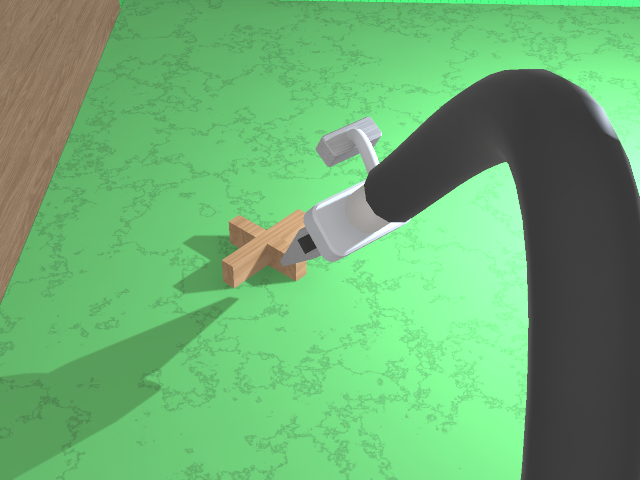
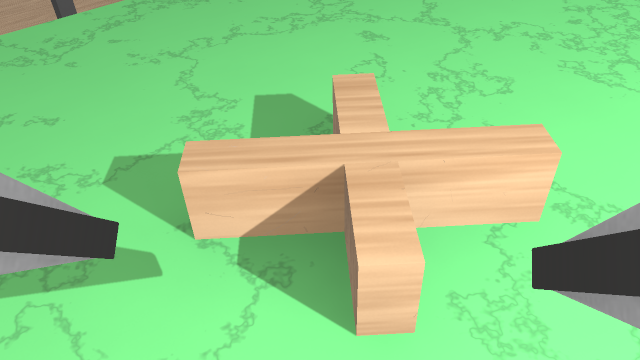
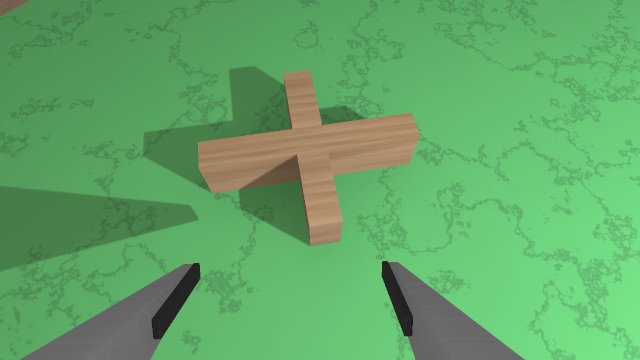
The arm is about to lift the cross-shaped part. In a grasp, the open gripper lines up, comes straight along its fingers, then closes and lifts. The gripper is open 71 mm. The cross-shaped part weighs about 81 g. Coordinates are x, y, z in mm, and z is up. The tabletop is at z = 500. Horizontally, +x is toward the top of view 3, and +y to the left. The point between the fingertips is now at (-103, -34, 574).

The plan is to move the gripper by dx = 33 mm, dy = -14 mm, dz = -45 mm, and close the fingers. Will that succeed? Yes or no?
No
